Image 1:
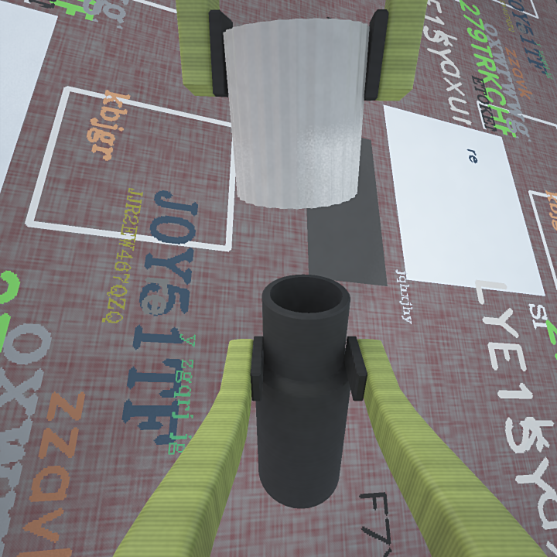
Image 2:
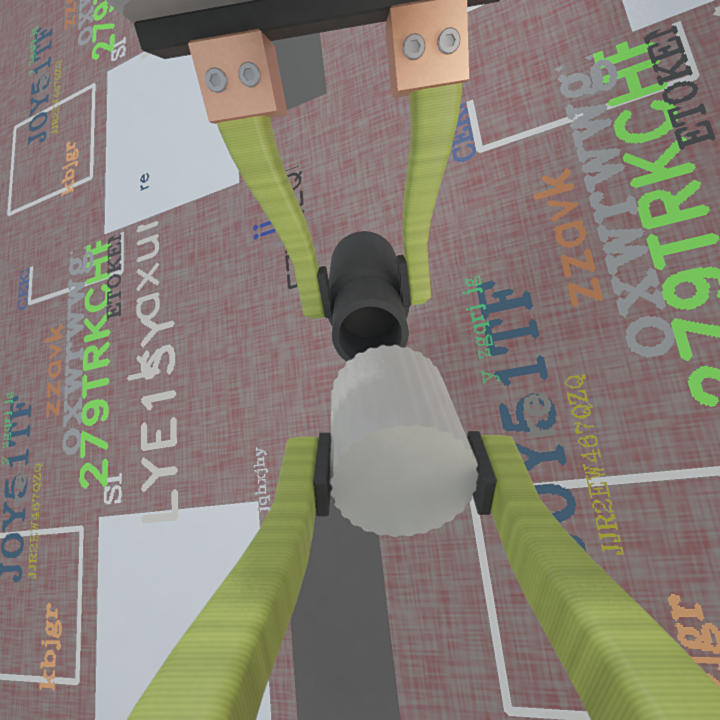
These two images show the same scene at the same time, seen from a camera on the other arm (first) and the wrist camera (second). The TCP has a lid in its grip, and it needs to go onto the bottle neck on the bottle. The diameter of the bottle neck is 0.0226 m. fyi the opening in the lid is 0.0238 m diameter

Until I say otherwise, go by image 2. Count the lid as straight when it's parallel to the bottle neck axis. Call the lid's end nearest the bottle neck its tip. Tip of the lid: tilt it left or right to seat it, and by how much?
Right by 2°
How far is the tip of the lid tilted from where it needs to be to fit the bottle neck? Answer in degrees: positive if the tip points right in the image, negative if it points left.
-2°
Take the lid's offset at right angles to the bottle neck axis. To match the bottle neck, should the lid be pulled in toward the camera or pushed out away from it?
Pulled in
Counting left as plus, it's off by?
-2.9 mm
